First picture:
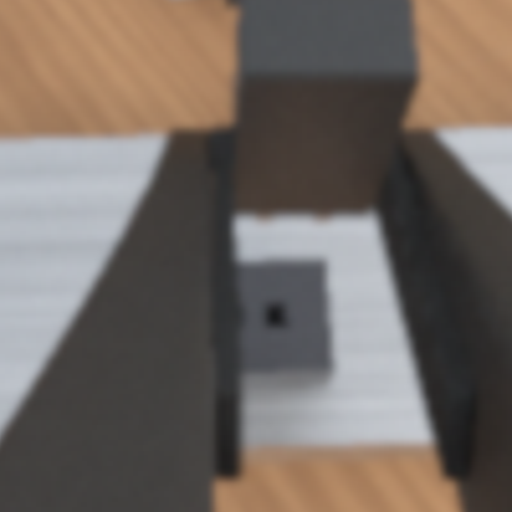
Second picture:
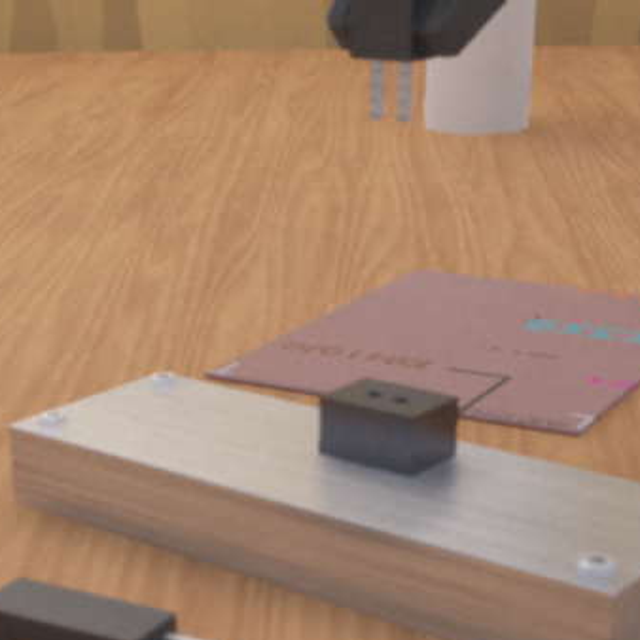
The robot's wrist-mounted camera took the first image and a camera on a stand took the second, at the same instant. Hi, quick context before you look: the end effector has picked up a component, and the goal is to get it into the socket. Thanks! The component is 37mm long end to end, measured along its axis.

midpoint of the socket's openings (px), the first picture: (254, 315)
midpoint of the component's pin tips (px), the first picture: (292, 215)
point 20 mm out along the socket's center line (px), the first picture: (261, 268)
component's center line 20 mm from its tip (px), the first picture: (308, 131)
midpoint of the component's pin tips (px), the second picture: (390, 120)
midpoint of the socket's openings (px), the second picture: (388, 396)
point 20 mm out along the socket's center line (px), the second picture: (391, 272)
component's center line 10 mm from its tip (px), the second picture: (391, 51)
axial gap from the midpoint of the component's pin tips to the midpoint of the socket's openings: 43 mm
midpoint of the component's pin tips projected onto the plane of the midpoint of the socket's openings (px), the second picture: (384, 392)
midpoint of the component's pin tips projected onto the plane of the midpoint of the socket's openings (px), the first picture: (270, 327)

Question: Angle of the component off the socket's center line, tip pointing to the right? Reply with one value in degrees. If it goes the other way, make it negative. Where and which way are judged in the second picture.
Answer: 0

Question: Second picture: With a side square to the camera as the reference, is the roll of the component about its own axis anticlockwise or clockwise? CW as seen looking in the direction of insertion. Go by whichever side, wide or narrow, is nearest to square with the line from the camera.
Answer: clockwise

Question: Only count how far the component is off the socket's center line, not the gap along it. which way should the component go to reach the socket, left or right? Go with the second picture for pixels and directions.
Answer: right

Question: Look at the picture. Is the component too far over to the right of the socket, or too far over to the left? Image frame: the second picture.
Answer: left

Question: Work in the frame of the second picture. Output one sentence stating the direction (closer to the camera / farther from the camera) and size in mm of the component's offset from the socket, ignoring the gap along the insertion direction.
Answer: The component is 2 mm farther from the camera.

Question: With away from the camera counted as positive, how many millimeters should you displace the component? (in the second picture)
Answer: -2 mm
